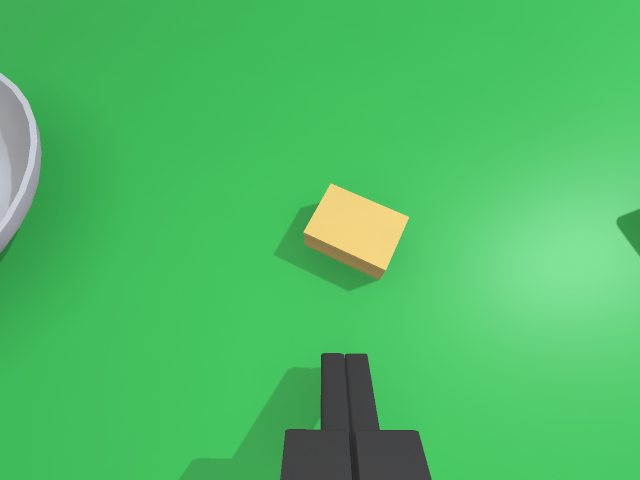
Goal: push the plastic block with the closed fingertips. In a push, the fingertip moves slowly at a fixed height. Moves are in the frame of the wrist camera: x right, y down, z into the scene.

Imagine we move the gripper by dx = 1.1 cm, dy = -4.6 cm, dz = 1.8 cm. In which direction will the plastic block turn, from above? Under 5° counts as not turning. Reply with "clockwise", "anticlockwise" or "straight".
anticlockwise
